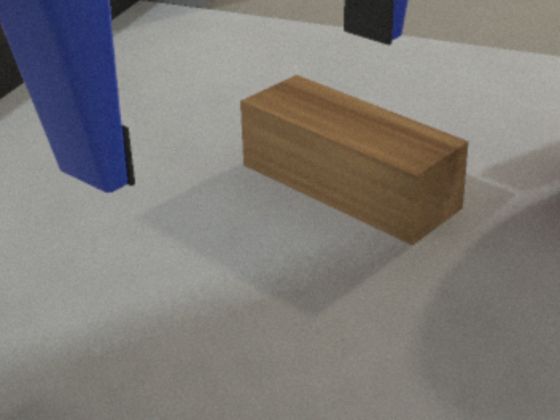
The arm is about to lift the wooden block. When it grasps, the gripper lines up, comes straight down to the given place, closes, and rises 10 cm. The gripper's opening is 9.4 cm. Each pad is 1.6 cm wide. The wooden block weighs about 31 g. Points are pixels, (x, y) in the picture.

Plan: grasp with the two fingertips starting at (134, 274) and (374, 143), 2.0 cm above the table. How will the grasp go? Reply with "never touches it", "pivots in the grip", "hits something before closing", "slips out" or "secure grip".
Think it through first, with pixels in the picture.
Way in: a finger hits the wooden block at (357, 122).
Answer: hits something before closing
